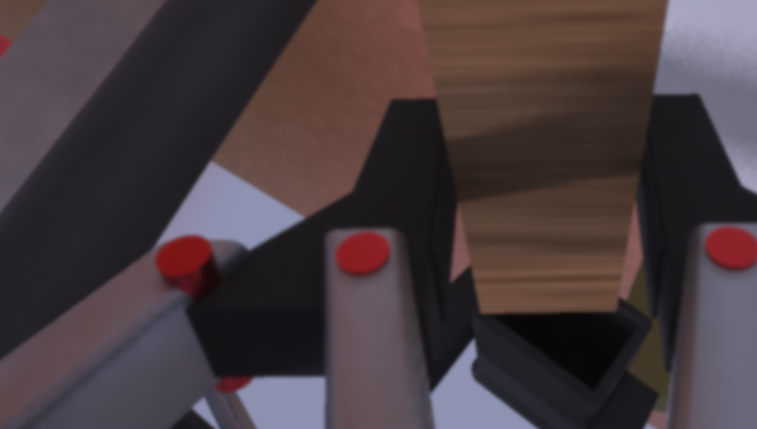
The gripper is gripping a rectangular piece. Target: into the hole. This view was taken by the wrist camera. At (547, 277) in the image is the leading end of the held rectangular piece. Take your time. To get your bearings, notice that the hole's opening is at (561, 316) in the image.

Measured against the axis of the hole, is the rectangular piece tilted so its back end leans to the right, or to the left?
Left
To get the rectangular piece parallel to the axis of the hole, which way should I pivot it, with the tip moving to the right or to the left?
Left
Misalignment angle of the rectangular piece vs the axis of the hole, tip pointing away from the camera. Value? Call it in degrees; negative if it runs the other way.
-4
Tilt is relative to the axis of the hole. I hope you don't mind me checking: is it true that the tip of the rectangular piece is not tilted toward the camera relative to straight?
No
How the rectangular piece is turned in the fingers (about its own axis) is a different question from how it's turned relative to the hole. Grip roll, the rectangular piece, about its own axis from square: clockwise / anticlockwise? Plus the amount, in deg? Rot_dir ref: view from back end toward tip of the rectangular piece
0 degrees
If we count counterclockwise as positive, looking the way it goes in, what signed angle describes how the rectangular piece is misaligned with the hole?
37°
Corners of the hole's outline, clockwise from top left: (531, 248), (639, 324), (594, 390), (484, 309)
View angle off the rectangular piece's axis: 23 degrees
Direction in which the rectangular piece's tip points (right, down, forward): [0.02, 0.54, 0.84]
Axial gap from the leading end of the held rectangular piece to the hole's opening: 18.6 mm
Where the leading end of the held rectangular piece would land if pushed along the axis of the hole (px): (543, 313)
